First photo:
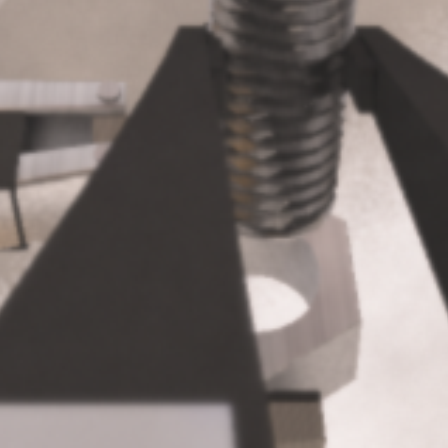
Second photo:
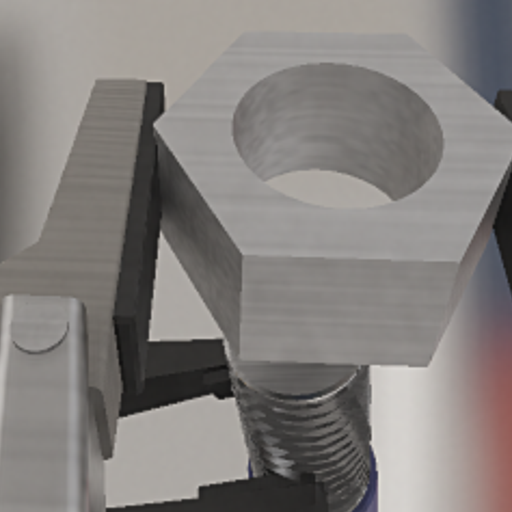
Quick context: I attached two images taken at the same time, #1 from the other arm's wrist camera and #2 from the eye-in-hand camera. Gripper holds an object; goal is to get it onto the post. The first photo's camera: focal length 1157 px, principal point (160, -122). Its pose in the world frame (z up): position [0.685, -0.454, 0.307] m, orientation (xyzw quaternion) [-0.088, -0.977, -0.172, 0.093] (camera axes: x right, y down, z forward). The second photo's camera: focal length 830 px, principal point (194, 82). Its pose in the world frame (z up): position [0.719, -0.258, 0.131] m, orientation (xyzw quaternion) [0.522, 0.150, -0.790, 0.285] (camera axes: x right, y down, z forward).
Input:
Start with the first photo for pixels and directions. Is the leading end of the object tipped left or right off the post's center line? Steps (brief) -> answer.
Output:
Leading end at (254, 271)
10 mm back along its center line: (254, 306)
If it were straight, that would be at (252, 313)
The difference has a component of 1.9 px right
At about 6.04 px/mm, that's 1.9 / 6.04 = 0.3 mm
Its tail end leans asin(0.3 / 10) = 2° that way, so its leading end points left
Answer: Left
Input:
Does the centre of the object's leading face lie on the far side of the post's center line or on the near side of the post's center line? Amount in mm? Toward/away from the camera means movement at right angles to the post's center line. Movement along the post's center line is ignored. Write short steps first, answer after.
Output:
The first photo: leading end at (254, 271), post at (269, 194)
The second photo: leading end at (322, 237), post at (294, 329)
Let g be the gap along the axis, d the offset away from the first photo's camera, and s the offset to the right in the first photo
s ≈ -1.6 mm
In the first photo it looks 12.2 mm out along the axis: 0.71 g - 0.71 d = 12.2
In the second photo it looks 4.4 mm across the axis (right is positive): 1.0 d - 0.05 s = 4.4
Solving: g = 21.5 mm, d = 4.3 mm
Answer: Far side, 4.3 mm
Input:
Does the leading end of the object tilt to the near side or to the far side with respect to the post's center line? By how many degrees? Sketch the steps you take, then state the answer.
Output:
Leading end at (254, 271)
10 mm back along its center line: (254, 306)
If it were straight, that would be at (252, 313)
The difference has a component of 6.6 px to the far side
At about 4.94 px/mm, that's 6.6 / 4.94 = 1.3 mm
Its tail end leans asin(1.3 / 10) = 7° that way, so its leading end points to the near side
Answer: Near side, 7 degrees
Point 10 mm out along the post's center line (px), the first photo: (266, 241)
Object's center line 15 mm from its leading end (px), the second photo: (334, 143)
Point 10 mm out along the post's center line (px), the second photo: (289, 287)
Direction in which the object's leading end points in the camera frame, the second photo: [0.02, 0.76, 0.65]
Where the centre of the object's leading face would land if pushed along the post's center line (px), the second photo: (329, 335)
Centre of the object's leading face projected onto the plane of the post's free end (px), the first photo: (260, 172)
